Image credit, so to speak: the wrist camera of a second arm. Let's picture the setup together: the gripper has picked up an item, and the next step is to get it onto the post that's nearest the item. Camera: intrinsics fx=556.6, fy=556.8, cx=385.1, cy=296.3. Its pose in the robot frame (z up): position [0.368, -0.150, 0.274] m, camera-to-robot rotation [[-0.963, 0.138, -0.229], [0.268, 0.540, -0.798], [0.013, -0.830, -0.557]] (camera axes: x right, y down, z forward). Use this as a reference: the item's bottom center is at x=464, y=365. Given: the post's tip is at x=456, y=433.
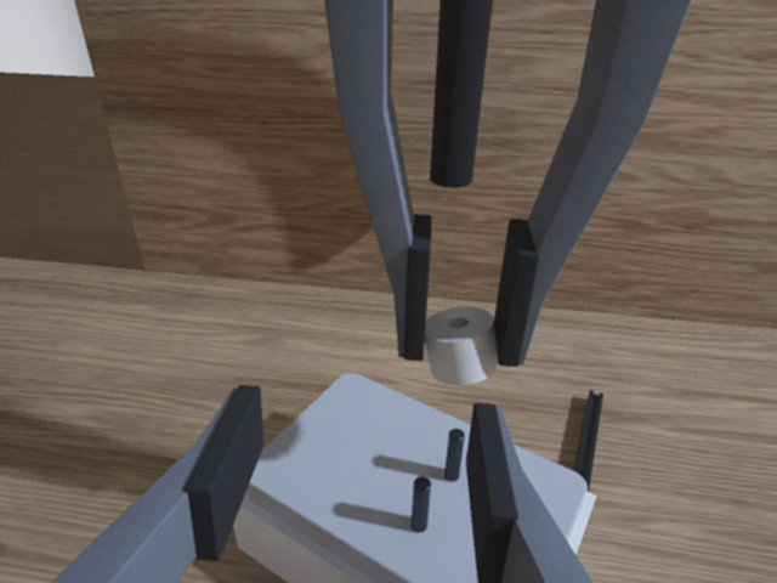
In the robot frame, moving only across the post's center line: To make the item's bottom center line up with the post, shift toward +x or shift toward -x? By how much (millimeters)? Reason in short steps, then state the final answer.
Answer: Move to the right ≈ 0.2 mm, along [-0.89, 0.45, 0.00]
Move further from the camera ≈ -0.1 mm, along [-0.45, -0.89, 0.00]
x: 0.2 × -0.89 + -0.1 × -0.45 = -0.1 mm
=> -x, 0.1 mm

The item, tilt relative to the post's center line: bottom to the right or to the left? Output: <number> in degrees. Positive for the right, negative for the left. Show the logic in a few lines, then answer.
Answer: Bottom at x=464, y=365
10 mm back along its center line: x=460, y=340
If it were straight, that would be at x=467, y=342
The difference has a component of 7.3 px to the left
At about 3.11 px/mm, that's 7.3 / 3.11 = 2.3 mm
Its top leans asin(2.3 / 10) = 13° that way, so its bottom points to the right
=> 13

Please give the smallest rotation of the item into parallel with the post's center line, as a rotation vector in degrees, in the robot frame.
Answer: [-12, -9, 0]

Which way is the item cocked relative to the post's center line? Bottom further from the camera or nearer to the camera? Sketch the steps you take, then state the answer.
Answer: If it were straight, the item would be seen about 50° from end-on
It's seen about 57° from end-on
Its top leans 57 - 50 = 7° further from the camera, so its bottom points nearer to the camera
=> Nearer

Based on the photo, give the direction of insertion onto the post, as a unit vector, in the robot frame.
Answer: [0.00, 0.00, -1.00]
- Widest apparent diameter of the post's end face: 14 px
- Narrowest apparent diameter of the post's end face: 10 px
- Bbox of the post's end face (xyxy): [450, 428, 463, 438]
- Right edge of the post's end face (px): x=463, y=434
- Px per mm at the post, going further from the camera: 2.1
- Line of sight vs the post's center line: 43°
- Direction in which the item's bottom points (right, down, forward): [0.20, 0.89, 0.42]
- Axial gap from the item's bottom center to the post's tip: 32.3 mm
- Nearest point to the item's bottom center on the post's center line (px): x=465, y=366
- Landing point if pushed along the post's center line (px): x=456, y=433
